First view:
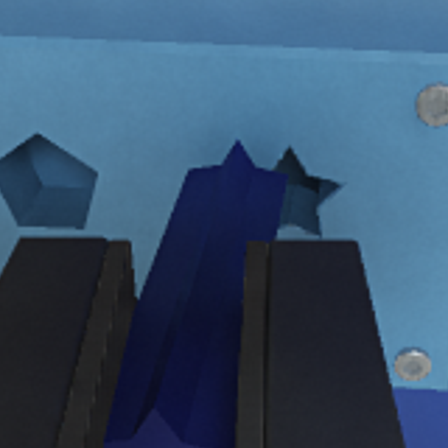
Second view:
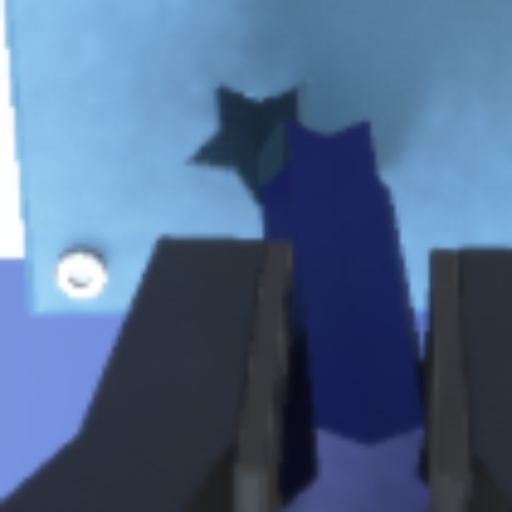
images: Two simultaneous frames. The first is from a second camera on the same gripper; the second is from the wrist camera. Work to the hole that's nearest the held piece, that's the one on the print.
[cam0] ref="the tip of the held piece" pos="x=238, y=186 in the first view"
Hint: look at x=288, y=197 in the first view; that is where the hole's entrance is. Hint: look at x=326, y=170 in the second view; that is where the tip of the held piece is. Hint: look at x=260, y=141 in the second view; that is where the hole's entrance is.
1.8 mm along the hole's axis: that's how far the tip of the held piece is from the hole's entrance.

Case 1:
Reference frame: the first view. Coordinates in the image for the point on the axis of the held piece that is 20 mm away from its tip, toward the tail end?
x=213, y=274
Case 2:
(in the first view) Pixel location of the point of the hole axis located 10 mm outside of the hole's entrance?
x=281, y=238
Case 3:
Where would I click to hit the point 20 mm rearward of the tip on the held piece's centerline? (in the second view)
x=340, y=279
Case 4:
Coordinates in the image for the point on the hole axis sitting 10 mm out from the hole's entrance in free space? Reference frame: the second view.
x=262, y=191
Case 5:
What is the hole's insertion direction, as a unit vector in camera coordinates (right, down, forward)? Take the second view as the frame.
[-0.05, -0.55, 0.84]
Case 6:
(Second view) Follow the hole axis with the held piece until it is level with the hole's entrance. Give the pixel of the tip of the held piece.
x=325, y=161
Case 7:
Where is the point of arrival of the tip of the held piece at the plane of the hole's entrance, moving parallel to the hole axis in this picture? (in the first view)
x=240, y=179
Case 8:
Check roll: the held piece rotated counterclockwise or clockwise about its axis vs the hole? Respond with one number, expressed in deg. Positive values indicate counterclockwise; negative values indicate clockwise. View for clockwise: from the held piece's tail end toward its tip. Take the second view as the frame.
0
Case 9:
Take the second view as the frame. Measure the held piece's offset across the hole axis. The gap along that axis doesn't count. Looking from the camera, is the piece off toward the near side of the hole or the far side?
Far side
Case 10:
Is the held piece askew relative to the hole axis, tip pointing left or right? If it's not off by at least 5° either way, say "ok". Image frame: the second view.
ok
